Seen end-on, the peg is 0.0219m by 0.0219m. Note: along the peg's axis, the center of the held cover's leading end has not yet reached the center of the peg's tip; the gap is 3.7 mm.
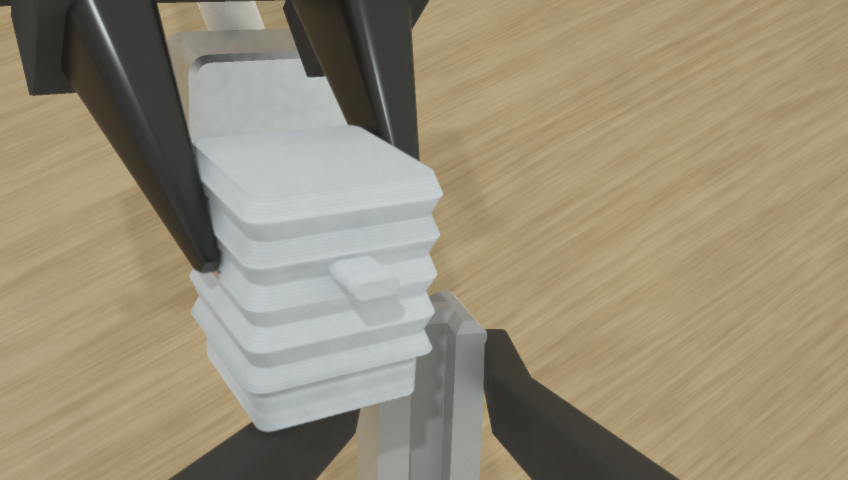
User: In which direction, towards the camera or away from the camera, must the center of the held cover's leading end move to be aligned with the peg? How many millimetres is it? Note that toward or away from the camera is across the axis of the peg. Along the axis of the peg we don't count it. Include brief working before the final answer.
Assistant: Leading end at (308,372), peg at (420,307)
Gap along the axis ≈ 3.7 mm
Pushed straight on, it lands at (308,393)
Its miss has a component of 85.2 px towards the camera
Scale that way ≈ 2.15 px/mm
Offset = 85.2 / 2.15 = 39.6 mm
Answer: 39.6 mm away
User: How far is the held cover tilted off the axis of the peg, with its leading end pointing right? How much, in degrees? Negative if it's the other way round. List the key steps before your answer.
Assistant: Leading end at (308,372)
30 mm back along its center line: (310,199)
If it were straight, that would be at (306,193)
The difference has a component of 4.9 px right
At about 6.63 px/mm, that's 4.9 / 6.63 = 0.7 mm
Its rear end leans asin(0.7 / 30) = 1° that way, so its leading end points left
Answer: -1
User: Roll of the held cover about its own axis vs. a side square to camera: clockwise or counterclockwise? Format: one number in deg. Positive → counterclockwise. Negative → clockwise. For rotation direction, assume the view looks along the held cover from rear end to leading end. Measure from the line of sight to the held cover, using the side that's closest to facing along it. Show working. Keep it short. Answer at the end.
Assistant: Across its leading end, its midline runs from (230,391) to (379,355)
Square to the camera, that would run from (226,372) to (388,371)
So it's rolled about 24° counterclockwise
Answer: 24
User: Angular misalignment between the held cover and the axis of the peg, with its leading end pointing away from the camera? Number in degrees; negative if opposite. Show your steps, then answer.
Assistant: If it were straight, the held cover would be seen about 65° from end-on
It's seen about 59° from end-on
Its rear end leans 65 - 59 = 6° towards the camera, so its leading end points away from the camera
Answer: 6
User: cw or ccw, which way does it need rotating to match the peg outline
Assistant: cw
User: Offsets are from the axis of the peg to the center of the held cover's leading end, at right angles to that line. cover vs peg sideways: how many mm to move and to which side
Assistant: 20.3 mm, right
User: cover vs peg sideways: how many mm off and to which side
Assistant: 20.3 mm, left
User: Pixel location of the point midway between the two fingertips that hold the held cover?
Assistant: (316,249)
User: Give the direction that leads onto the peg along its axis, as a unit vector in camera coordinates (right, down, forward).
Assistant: [-0.03, 0.96, 0.29]
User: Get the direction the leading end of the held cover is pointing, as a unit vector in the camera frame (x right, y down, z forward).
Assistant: [-0.06, 0.92, 0.39]
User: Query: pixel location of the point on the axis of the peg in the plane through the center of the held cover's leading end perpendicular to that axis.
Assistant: (421,290)
